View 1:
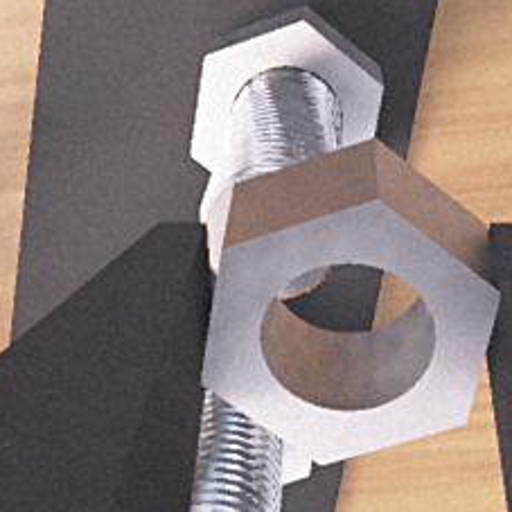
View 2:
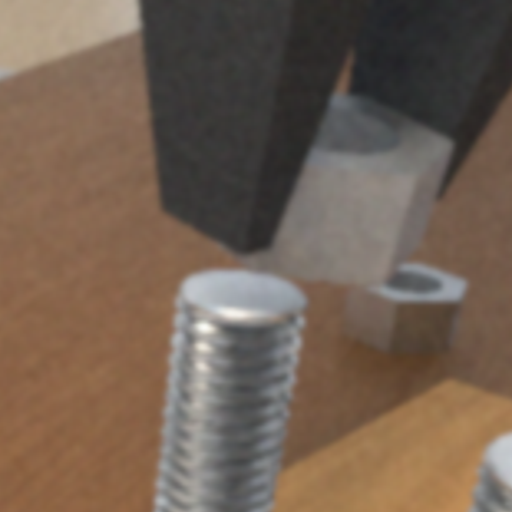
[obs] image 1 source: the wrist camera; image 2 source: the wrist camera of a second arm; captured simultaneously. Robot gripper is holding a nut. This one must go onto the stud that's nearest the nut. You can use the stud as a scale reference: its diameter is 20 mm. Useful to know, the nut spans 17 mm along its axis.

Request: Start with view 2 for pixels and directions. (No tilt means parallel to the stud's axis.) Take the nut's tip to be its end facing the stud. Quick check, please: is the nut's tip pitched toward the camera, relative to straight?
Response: No

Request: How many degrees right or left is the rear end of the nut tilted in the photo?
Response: 6° right.

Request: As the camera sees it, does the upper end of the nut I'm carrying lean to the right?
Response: Yes

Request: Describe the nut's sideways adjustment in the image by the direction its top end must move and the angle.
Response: Left, 6°

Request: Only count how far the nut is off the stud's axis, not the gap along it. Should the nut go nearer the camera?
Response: Yes

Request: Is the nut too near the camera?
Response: No

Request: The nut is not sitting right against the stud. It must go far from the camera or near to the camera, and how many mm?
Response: Near to the camera, by 7 mm.

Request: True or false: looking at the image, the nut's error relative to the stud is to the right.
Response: True

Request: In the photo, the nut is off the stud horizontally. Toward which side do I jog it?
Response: The left side
